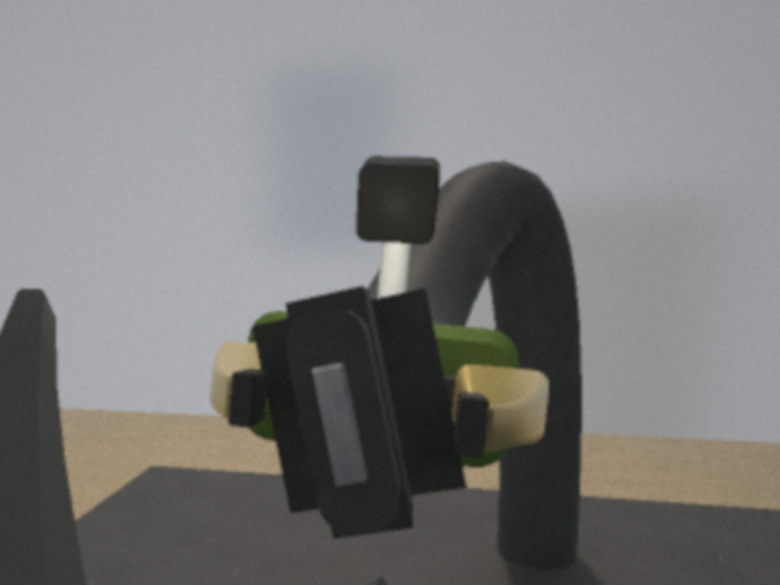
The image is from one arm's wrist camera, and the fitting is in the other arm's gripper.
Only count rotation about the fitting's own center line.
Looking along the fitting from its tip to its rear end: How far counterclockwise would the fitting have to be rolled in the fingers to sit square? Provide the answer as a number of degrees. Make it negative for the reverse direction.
-17.0
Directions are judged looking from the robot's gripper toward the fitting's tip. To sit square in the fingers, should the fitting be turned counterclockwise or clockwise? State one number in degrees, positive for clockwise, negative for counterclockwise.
-17.0
